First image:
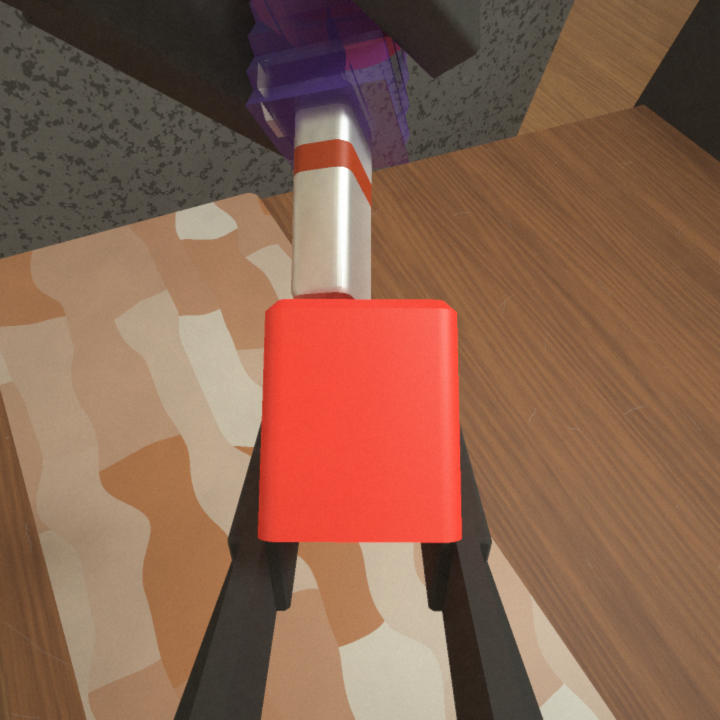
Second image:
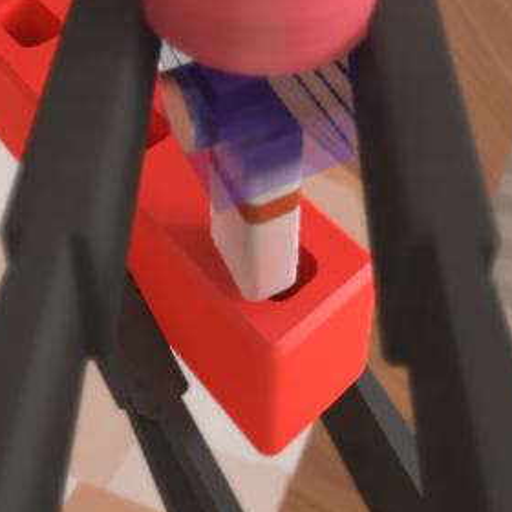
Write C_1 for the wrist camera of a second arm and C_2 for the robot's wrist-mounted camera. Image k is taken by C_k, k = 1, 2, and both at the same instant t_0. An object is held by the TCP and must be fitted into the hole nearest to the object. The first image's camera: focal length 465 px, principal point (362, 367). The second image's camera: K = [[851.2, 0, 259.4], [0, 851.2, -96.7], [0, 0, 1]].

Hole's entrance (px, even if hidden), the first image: (354, 321)
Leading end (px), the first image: (333, 306)
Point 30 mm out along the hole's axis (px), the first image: (355, 91)
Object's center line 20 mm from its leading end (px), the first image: (335, 149)
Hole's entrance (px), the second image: (265, 252)
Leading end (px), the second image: (252, 256)
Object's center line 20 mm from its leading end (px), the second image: (253, 141)
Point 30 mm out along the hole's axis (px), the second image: (269, 73)
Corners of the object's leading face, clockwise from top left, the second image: (209, 231), (256, 212), (298, 283), (248, 305)
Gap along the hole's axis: 2 mm
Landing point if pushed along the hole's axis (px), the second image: (252, 265)
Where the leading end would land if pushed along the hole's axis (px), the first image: (333, 320)

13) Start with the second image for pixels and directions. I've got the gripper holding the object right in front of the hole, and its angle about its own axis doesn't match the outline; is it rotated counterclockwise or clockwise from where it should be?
It's rotated 15° clockwise from where it should be.

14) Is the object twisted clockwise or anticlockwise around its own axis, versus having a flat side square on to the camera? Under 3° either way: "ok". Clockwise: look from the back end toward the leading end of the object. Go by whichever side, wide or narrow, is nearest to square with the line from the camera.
Anticlockwise

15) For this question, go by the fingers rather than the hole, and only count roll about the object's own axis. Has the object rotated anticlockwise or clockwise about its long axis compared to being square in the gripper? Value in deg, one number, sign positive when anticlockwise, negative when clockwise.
+27

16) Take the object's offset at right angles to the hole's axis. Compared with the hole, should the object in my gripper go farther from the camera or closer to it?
It should go farther from the camera.

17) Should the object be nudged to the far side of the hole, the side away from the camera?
Yes

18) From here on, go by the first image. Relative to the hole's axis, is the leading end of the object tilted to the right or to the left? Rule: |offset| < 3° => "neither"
neither
